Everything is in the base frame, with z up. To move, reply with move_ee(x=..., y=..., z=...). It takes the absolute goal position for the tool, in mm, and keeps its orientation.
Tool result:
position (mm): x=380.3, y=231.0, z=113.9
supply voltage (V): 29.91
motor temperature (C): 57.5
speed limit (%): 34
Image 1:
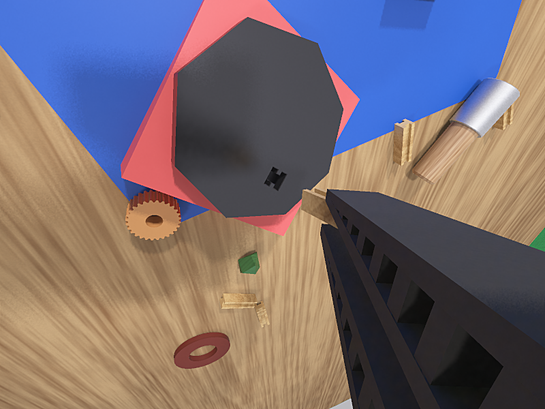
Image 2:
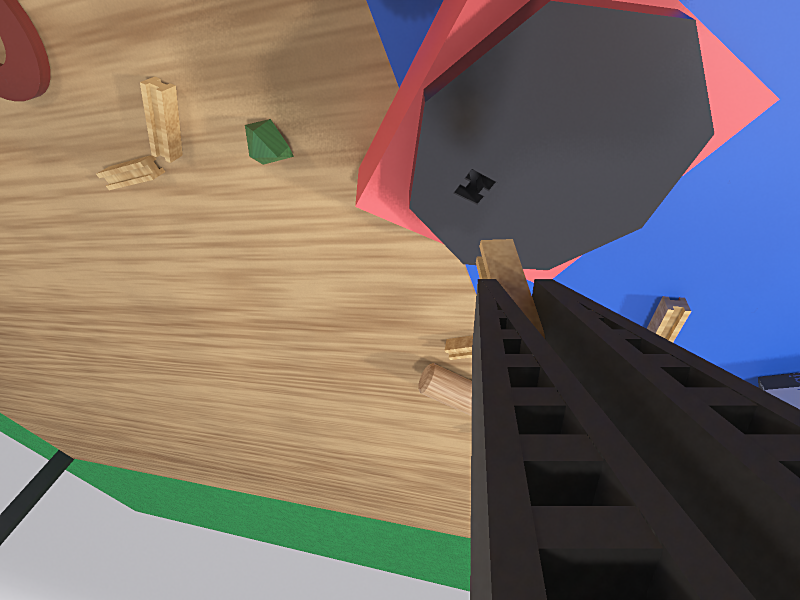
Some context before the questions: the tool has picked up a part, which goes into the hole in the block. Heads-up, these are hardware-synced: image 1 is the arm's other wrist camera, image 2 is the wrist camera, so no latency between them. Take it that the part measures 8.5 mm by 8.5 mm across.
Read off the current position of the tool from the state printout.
x=380.3, y=231.0, z=113.9

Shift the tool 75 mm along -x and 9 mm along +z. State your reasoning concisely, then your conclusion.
Now at x=380.3, y=231.0, z=113.9
Move by x=-75.0, y=0.0, z=9.0
x: 380.3 - 75.0 = 305.3
y: 231.0 + 0.0 = 231.0
z: 113.9 + 9.0 = 122.9
Final answer: move_ee(x=305.3, y=231.0, z=122.9)
